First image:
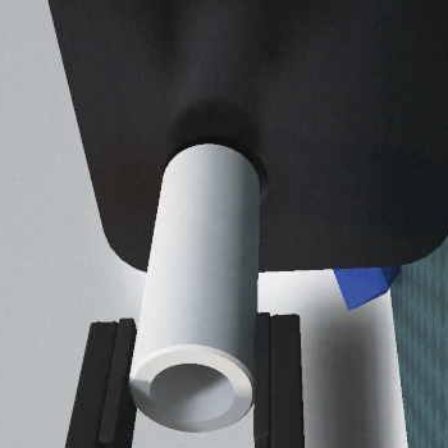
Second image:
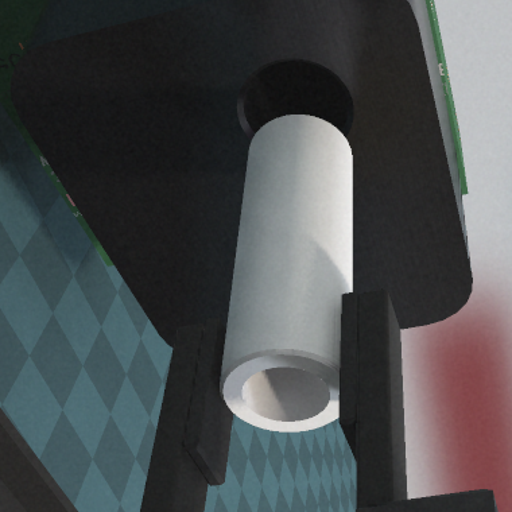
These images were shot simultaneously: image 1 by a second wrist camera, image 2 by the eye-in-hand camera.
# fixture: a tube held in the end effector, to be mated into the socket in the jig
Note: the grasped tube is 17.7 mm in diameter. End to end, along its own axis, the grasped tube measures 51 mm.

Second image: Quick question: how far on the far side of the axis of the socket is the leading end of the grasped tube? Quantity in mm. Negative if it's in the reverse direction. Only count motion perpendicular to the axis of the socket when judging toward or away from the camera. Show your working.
The second image: tip at (300, 159), socket at (295, 111)
The first image: tip at (211, 187), socket at (215, 182)
Let g be the gap along the axis, d the offset away from the second image's camera, and s the offset to the right in the second image
s ≈ 1.4 mm
In the second image it looks 7.7 mm out along the axis: 0.56 g + 0.83 d - 0.01 s = 7.7
In the first image it looks 1.0 mm out along the axis: 0.54 g - 0.83 d - 0.15 s = 1.0
Solving: g = 8.1 mm, d = 3.8 mm
So: 3.8
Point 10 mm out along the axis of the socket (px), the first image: (212, 212)
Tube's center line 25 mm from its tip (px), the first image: (203, 273)
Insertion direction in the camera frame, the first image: [0.00, -0.71, 0.70]
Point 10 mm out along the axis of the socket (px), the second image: (293, 146)
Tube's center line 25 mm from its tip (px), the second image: (294, 259)
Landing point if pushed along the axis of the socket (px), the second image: (302, 131)
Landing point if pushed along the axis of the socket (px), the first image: (213, 164)
